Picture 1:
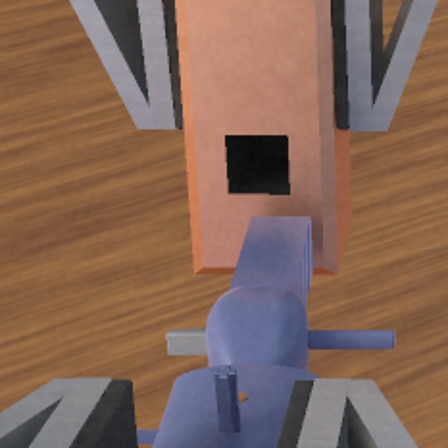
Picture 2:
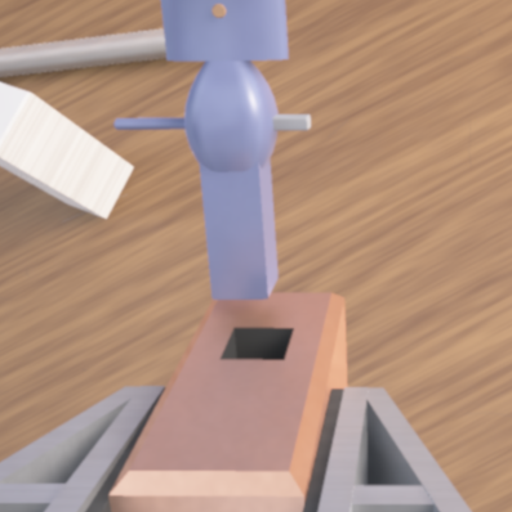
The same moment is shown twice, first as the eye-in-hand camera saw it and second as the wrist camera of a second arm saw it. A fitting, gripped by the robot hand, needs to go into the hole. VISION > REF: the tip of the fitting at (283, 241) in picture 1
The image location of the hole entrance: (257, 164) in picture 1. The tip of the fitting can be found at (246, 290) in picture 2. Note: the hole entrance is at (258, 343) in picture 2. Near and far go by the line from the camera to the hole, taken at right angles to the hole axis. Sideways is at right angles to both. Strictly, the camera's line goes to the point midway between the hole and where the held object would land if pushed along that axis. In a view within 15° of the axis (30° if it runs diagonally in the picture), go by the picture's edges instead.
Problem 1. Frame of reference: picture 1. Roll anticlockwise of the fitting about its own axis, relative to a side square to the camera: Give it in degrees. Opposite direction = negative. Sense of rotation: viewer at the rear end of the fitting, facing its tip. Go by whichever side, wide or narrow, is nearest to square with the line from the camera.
15
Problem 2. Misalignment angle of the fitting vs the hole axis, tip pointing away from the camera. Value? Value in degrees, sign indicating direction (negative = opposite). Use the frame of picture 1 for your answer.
-5
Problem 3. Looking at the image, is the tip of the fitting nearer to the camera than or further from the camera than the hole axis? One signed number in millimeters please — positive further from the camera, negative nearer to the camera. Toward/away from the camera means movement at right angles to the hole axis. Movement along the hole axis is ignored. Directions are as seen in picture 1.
5.1
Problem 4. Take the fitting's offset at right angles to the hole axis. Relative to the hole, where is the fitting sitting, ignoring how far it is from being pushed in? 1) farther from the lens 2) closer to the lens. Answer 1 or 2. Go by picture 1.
1
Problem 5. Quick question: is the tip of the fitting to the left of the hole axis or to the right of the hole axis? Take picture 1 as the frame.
right
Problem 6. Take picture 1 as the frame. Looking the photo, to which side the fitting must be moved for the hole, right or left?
Left
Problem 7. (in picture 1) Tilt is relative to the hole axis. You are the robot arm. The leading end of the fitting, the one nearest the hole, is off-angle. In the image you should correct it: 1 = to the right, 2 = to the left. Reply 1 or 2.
1
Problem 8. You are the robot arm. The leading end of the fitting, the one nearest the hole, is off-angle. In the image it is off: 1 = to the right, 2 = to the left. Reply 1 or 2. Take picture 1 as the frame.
2
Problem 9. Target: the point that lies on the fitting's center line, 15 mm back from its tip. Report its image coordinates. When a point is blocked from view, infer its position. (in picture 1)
(261, 328)
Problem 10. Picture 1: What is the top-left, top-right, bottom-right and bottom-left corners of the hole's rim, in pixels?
(224, 134), (287, 135), (290, 194), (228, 194)
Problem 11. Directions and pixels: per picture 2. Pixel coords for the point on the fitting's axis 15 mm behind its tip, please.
(234, 141)
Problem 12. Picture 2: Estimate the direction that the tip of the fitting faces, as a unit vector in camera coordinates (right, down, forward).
[0.01, 0.96, 0.28]
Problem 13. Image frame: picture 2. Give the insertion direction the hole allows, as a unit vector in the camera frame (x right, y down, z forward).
[-0.02, 0.93, 0.38]
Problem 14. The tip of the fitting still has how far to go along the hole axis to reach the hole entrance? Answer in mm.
2.1 mm
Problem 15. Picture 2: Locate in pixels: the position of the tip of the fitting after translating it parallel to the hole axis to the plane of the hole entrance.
(247, 308)
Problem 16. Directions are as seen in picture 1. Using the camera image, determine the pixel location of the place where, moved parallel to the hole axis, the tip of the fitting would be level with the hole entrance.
(286, 232)
